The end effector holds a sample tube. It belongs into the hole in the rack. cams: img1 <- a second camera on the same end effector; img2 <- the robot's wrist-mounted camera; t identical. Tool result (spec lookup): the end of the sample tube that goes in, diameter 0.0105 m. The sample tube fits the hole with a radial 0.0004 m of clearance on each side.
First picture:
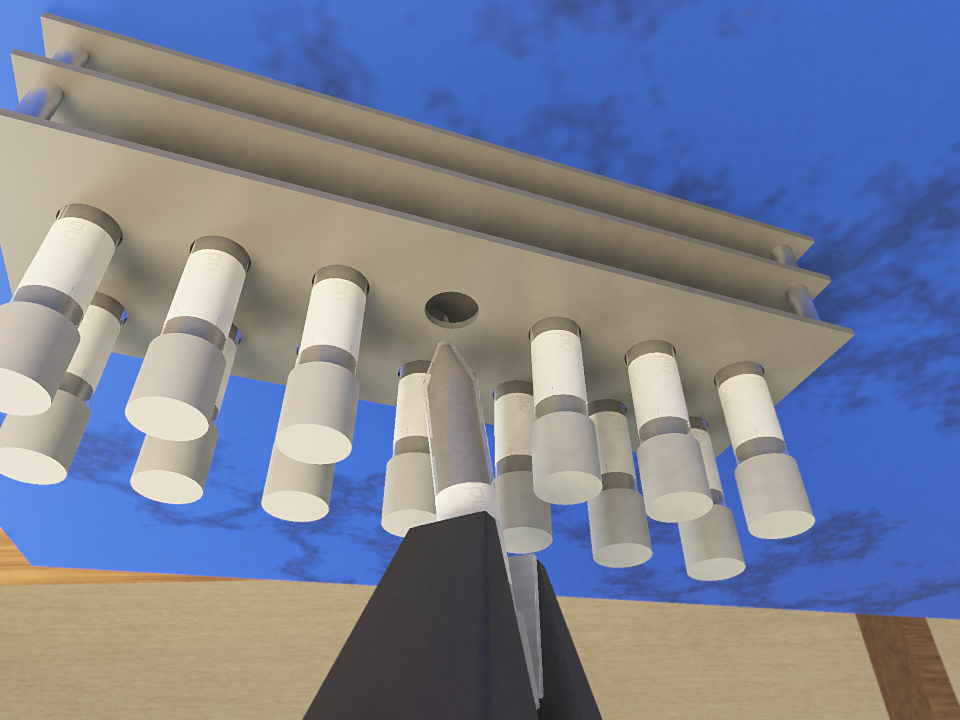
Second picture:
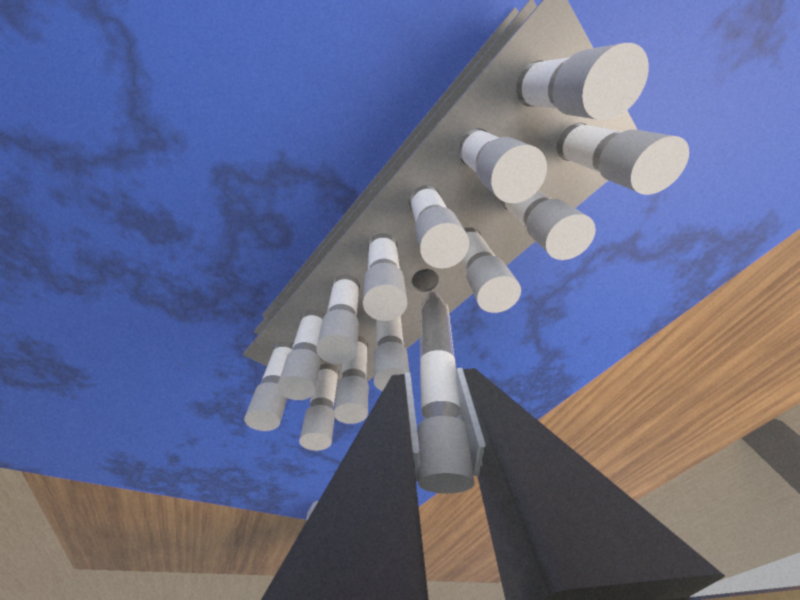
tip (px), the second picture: (432, 292)
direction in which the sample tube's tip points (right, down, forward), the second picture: [0.04, -0.66, 0.75]
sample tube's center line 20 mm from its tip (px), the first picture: (456, 431)
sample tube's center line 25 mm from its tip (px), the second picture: (436, 341)

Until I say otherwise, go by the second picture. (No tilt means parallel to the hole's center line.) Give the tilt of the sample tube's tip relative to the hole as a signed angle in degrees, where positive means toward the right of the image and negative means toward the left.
+7°
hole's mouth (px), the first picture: (451, 310)
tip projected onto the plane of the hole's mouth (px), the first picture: (446, 306)
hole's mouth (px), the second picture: (425, 280)

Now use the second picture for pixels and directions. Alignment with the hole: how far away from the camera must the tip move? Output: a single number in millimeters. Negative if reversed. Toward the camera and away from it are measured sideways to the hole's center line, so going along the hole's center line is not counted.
0.1
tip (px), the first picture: (444, 344)

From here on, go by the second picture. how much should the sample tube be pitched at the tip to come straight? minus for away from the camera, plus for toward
-5°

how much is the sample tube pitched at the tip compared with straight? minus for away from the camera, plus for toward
+5°
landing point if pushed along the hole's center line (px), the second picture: (428, 279)
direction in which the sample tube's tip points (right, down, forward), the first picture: [-0.14, -0.80, 0.59]

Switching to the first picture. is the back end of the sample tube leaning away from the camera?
yes
